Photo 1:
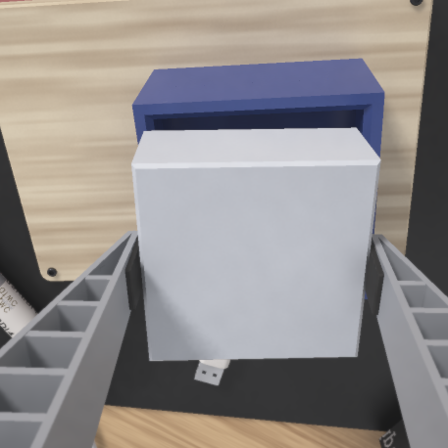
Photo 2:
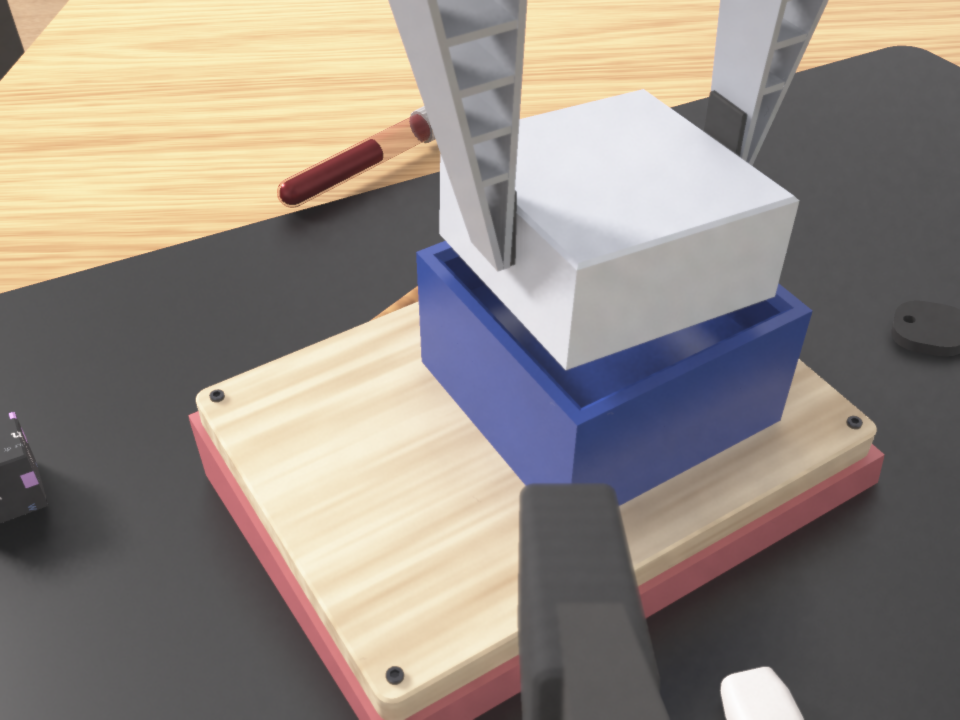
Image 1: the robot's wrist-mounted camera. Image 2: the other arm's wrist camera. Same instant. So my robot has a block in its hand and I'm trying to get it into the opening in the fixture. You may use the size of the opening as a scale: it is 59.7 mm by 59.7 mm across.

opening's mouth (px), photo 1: (260, 210)
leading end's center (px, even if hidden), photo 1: (249, 223)
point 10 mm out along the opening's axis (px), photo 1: (260, 226)
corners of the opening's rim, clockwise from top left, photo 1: (152, 121), (364, 111), (354, 287), (175, 291)
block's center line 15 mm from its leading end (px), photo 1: (252, 247)
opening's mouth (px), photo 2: (608, 280)
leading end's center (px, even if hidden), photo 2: (601, 267)
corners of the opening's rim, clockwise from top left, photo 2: (443, 256), (630, 182), (782, 306), (582, 402)
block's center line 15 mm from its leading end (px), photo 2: (608, 214)
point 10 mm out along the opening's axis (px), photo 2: (612, 249)
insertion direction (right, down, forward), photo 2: [0.00, 0.70, 0.71]
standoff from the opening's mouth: 6.4 mm
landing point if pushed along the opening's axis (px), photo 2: (599, 287)
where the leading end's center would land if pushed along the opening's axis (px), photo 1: (249, 213)
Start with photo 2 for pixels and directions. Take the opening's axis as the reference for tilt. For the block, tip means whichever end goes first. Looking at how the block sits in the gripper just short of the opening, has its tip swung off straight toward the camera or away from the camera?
Its tip has swung 4.8° toward the camera.
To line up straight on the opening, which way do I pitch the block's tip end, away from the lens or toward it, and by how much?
Away from the lens, 4.8°
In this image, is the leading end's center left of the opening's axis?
yes
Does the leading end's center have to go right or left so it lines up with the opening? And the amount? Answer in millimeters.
2.0 mm right
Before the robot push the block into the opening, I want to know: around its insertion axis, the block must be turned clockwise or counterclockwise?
Counterclockwise
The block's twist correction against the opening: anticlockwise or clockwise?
The twist correction is anticlockwise.
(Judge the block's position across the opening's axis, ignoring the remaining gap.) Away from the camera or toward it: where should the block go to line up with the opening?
Away from it
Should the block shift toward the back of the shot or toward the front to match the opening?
Toward the back
